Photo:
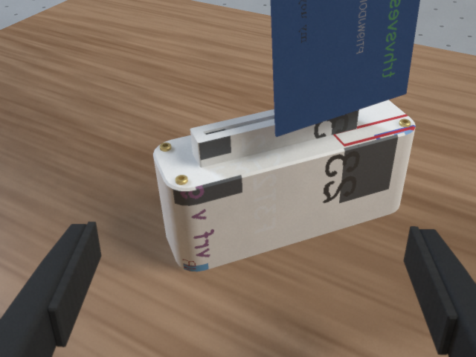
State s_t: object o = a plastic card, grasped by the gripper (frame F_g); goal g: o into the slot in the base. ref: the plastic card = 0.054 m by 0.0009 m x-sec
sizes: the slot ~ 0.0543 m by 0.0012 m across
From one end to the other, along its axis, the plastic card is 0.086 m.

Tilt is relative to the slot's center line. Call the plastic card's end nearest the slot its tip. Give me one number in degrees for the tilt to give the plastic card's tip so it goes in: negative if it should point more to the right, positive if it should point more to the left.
+2°
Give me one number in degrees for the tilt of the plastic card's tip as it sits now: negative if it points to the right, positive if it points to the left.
-2°
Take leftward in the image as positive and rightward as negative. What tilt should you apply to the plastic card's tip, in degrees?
2°
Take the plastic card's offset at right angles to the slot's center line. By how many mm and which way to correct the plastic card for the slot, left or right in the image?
23.4 mm left
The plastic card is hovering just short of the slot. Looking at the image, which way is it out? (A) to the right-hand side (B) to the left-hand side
A
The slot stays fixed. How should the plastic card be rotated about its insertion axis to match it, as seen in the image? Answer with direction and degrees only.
clockwise 4 degrees
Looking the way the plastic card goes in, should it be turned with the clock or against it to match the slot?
With it
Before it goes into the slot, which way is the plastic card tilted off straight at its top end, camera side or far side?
Camera side
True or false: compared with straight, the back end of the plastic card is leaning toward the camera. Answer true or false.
true
